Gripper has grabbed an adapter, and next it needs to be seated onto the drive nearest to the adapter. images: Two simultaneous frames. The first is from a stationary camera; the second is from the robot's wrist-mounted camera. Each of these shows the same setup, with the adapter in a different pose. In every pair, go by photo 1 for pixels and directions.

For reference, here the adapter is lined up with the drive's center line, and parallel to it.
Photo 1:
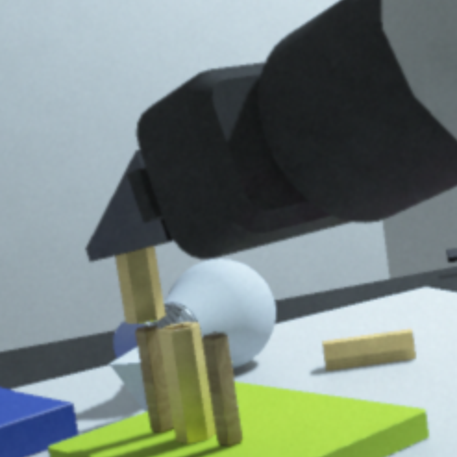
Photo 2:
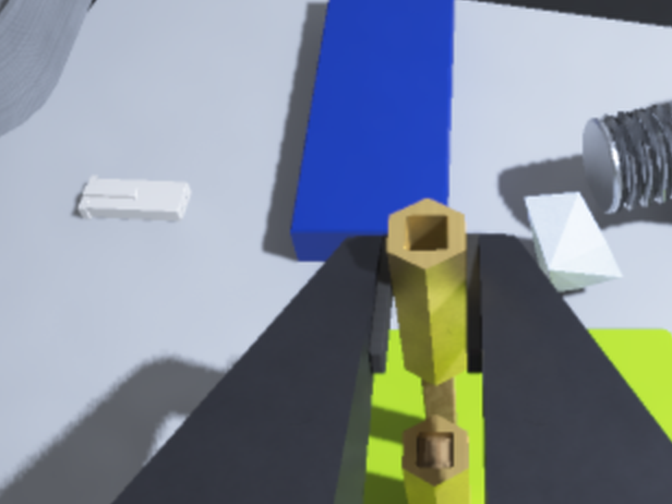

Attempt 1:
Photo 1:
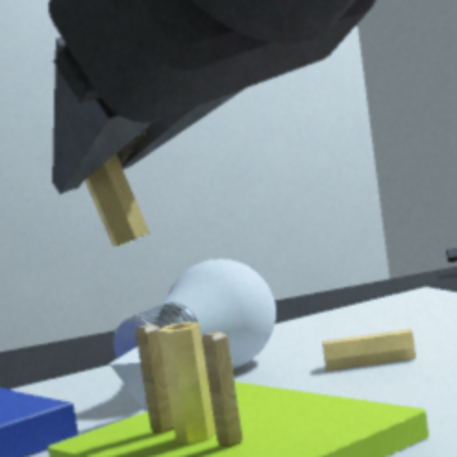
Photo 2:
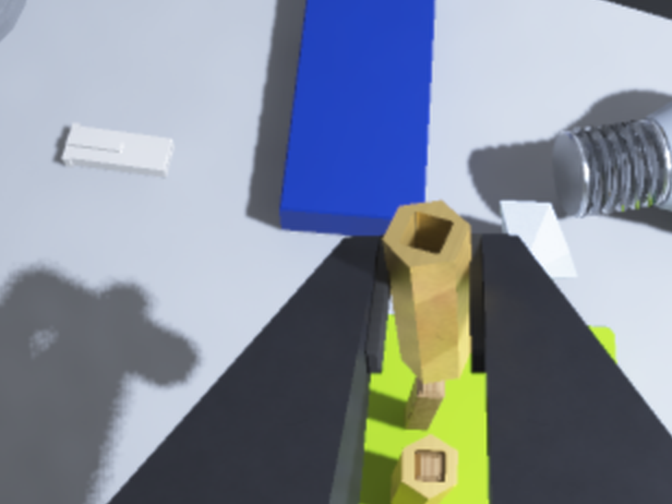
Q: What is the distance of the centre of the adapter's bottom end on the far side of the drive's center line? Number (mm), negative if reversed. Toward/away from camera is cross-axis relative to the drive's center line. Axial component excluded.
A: -4
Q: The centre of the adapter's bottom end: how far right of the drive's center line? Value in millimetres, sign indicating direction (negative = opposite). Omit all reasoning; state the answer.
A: 0
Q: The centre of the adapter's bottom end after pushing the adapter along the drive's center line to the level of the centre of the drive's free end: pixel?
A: [145, 328]
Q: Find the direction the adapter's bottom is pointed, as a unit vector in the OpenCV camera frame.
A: [0.37, 0.92, 0.12]
